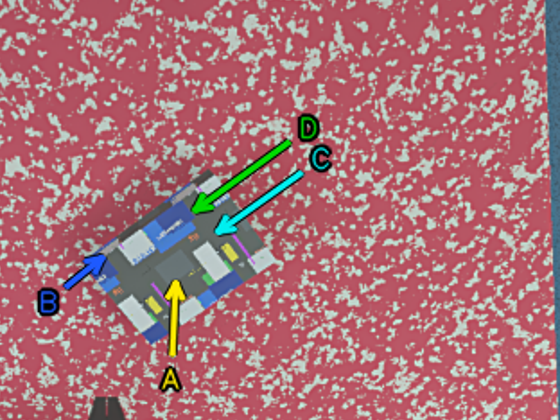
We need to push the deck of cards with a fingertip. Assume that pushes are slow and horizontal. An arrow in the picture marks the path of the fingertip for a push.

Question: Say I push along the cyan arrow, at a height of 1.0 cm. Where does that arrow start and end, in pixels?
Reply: From (300, 173) to (218, 231)

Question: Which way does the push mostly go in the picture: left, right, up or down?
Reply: left

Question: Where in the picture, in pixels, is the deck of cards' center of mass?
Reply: (179, 259)

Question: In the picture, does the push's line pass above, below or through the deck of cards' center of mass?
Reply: Through it

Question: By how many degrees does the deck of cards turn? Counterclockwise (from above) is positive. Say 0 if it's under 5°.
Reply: 0
